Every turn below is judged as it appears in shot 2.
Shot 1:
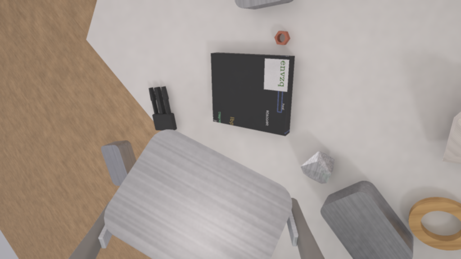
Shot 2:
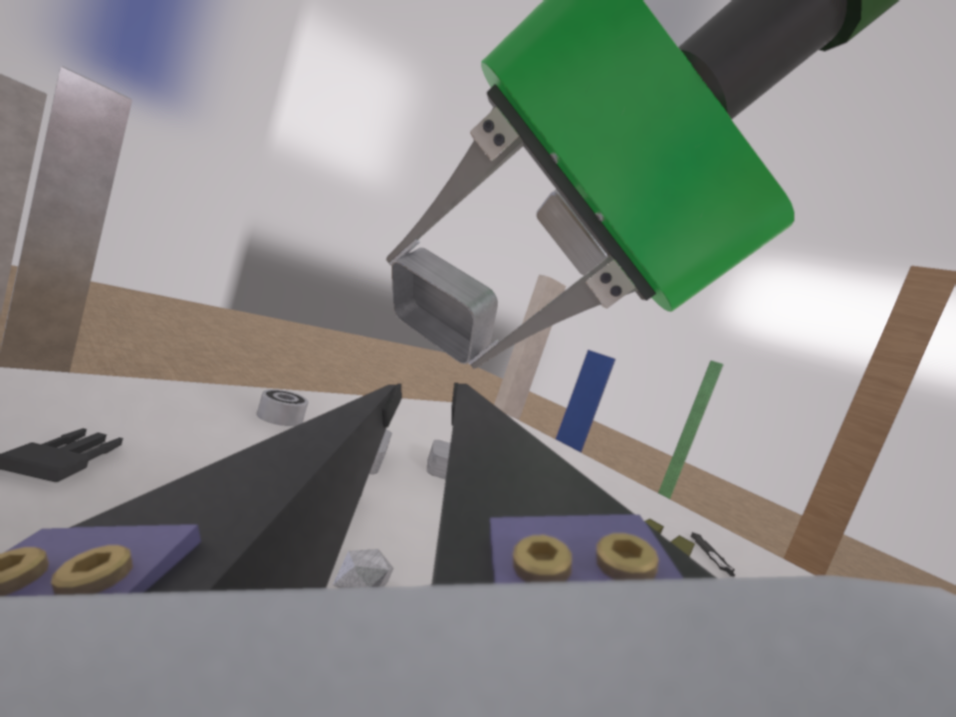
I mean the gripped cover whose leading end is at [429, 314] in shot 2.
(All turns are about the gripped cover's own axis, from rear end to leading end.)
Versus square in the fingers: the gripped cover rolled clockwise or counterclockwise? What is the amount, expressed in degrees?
Counterclockwise, 28°
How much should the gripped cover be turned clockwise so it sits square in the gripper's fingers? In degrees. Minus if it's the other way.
28
